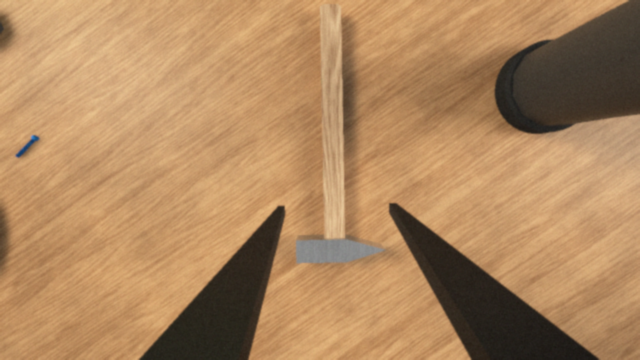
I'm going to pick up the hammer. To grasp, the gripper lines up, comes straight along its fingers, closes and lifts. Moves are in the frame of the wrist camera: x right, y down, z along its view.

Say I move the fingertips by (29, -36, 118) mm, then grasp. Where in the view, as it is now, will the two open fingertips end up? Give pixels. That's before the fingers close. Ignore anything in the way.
(327, 163) and (389, 161)

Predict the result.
A finger hits the hammer on the way in.
